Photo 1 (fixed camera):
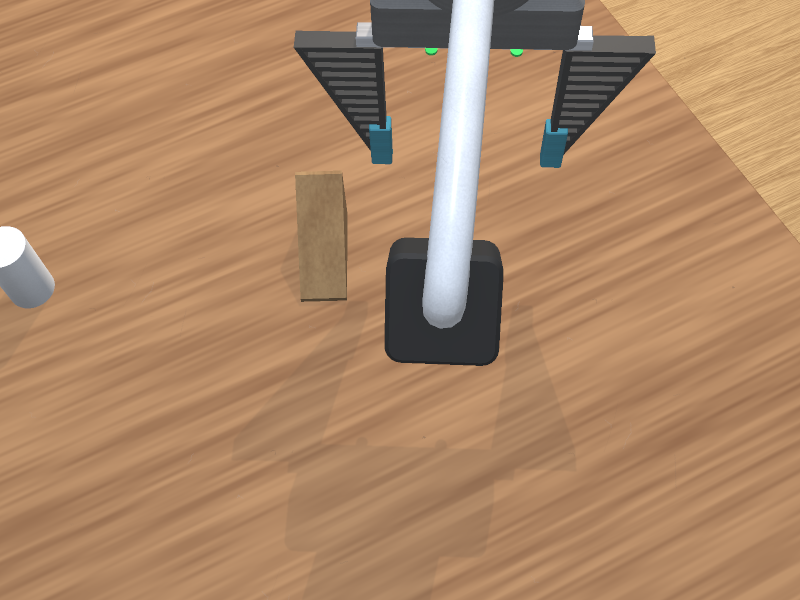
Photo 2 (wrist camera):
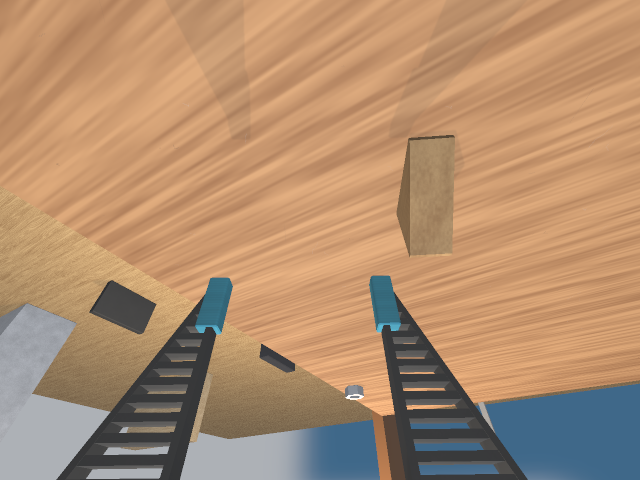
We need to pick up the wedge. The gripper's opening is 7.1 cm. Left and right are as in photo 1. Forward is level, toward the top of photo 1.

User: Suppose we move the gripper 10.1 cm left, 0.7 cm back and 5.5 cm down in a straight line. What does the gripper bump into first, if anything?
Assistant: The wedge
